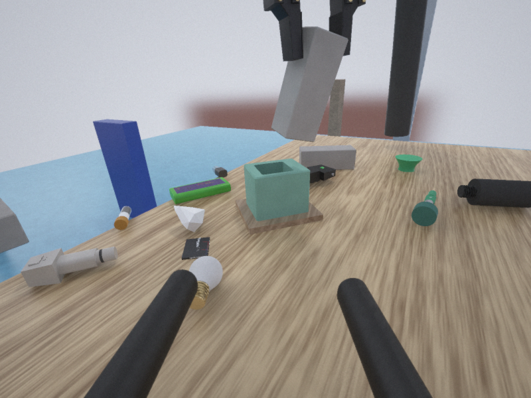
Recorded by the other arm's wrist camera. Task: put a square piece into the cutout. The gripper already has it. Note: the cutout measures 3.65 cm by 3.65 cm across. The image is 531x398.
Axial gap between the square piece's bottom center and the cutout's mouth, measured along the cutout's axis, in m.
0.0368 m
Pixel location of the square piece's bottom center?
(292, 135)
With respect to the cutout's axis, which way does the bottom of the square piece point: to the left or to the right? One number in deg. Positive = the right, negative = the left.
-16
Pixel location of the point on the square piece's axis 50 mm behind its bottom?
(306, 84)
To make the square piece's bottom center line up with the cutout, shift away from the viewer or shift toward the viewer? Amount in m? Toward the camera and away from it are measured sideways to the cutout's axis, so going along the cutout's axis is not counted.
Can't tell exactly from this view: probably between 0.0050 m toward and 0.0110 m away. A closer look or another angle would help.
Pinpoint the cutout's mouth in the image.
(273, 167)
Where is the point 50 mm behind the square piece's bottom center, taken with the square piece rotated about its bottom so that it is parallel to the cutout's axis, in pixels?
(292, 83)
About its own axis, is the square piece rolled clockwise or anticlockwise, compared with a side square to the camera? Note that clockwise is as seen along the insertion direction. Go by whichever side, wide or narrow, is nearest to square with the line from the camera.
anticlockwise
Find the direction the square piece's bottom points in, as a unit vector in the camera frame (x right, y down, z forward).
[-0.24, 0.86, 0.45]
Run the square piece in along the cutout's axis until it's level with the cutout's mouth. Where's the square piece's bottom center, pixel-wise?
(291, 168)
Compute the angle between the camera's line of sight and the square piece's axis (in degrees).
78°
